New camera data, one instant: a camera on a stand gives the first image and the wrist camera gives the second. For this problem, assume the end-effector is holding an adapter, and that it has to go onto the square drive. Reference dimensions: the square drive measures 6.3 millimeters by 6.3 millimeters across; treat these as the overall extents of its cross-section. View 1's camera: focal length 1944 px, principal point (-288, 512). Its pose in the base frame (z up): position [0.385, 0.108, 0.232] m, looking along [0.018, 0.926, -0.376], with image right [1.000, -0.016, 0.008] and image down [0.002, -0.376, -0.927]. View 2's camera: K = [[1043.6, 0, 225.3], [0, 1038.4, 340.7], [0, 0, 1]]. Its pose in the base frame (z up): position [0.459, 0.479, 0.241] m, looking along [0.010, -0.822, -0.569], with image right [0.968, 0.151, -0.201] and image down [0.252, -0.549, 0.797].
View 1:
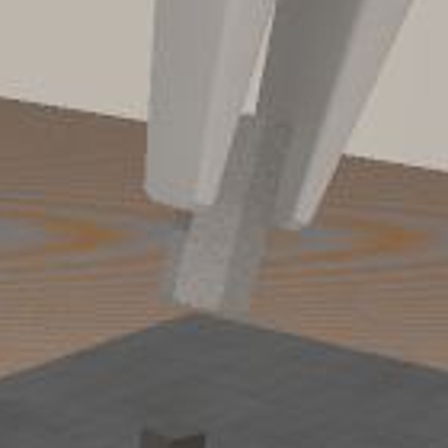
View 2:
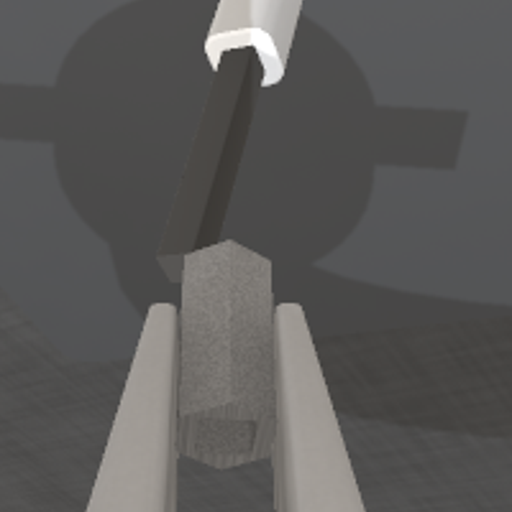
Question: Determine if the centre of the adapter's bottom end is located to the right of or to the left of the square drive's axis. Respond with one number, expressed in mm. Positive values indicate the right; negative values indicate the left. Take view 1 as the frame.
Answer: 1.9

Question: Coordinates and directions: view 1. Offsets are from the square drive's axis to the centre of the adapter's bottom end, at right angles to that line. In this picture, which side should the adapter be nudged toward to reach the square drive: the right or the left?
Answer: It should be nudged toward the left.

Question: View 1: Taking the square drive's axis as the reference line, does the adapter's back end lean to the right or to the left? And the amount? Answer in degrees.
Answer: Right, 8 degrees

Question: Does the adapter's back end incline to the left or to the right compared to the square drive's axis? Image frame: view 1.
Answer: Right

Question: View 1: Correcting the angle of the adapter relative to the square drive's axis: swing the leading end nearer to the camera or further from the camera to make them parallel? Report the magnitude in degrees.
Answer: Further, 11 degrees

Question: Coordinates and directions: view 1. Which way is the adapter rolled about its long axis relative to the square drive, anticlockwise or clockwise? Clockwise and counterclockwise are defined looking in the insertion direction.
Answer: Clockwise

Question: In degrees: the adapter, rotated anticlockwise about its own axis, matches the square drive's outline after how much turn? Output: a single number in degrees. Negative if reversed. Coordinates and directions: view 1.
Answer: 25

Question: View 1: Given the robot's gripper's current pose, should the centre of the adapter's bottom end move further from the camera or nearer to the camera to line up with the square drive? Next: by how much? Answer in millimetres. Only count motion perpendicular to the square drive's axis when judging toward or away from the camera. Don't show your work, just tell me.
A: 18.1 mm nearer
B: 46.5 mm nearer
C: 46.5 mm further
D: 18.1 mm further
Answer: A

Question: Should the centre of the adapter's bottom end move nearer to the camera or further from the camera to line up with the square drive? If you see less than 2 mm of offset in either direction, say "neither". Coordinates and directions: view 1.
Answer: Nearer
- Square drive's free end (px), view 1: (173, 428)
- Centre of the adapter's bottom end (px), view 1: (201, 305)
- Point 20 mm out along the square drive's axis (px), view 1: (188, 285)
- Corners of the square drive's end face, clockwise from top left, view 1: (140, 425), (174, 418), (208, 431), (172, 439)
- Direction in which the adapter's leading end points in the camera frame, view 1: [-0.18, 0.96, 0.23]
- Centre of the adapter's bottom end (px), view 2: (225, 274)
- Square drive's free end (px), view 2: (182, 268)
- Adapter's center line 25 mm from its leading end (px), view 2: (225, 424)
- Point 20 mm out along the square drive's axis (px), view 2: (150, 375)
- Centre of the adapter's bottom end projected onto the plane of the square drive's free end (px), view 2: (243, 206)
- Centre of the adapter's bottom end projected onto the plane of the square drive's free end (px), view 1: (192, 389)

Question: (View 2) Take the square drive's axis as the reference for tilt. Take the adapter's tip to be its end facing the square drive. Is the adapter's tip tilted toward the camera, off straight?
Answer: No.

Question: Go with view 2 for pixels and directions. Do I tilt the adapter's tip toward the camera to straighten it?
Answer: Yes.
